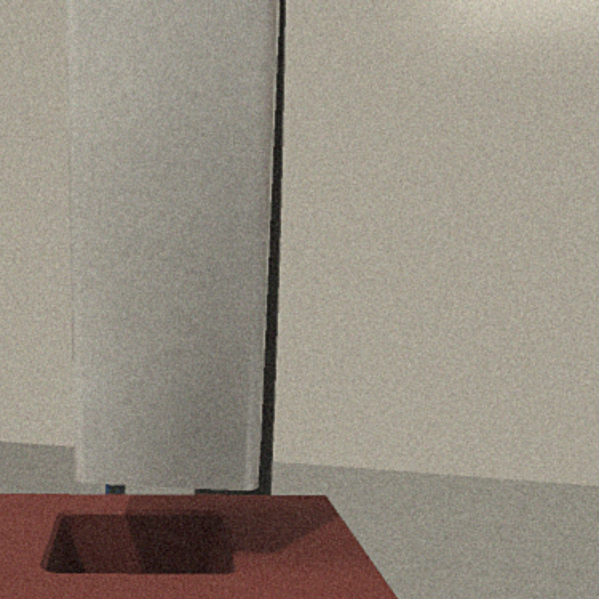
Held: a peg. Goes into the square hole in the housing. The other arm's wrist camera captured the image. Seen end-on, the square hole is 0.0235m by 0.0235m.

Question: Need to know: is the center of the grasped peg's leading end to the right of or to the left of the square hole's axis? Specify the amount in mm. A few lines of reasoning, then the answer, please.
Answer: Leading end at [173, 463], square hole at [141, 538]
Gap along the axis ≈ 9.9 mm
Pushed straight in, it lands at [172, 533]
Its miss has a component of 31.5 px to the right
Scale that way ≈ 7.4 px/mm
Offset = 31.5 / 7.4 = 4.3 mm
Answer: right, 4.3 mm

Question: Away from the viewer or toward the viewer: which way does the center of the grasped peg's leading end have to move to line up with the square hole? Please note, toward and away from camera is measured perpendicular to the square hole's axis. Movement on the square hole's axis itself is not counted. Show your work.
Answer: Leading end at [173, 463], square hole at [141, 538]
Gap along the axis ≈ 9.9 mm
Pushed straight in, it lands at [172, 533]
Its miss has a component of 5.3 px away from the viewer
Scale that way ≈ 2.53 px/mm
Offset = 5.3 / 2.53 = 2.1 mm
Answer: toward

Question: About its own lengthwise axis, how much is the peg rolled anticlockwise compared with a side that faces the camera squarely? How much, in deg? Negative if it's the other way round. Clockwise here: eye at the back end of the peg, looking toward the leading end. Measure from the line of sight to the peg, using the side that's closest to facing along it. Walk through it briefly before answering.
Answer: Across its leading end, its midline runs from [91, 459] to [259, 466]
Square to the camera, that would run from [89, 462] to [258, 464]
So it's rolled about 7° clockwise
Answer: -7

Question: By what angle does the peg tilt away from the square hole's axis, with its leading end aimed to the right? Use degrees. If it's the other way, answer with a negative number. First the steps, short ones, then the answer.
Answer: Leading end at [173, 463]
50 mm back along its center line: [179, 47]
If it were straight, that would be at [179, 47]
The difference has a component of 0.0 px to the left
At about 8.61 px/mm, that's 0.0 / 8.61 = 0.0 mm
Its back end leans asin(0.0 / 50) = 0° that way
Answer: 0

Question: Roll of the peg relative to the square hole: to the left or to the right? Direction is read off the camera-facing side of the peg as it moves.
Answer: left

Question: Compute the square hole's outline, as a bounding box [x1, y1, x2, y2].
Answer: [43, 510, 238, 572]

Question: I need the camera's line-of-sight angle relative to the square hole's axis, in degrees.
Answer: 70°

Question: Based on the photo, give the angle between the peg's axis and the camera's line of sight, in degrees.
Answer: 75°

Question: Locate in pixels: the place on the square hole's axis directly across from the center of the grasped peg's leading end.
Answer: [141, 466]
